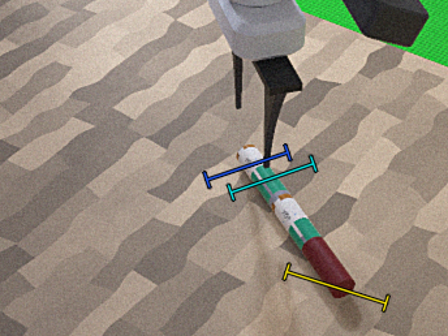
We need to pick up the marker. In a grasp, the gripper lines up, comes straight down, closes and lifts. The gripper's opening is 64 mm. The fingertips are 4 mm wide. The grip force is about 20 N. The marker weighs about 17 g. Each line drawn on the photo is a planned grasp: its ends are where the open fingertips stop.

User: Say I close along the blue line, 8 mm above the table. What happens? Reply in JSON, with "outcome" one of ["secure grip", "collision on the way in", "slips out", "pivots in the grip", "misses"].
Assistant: {"outcome": "secure grip"}
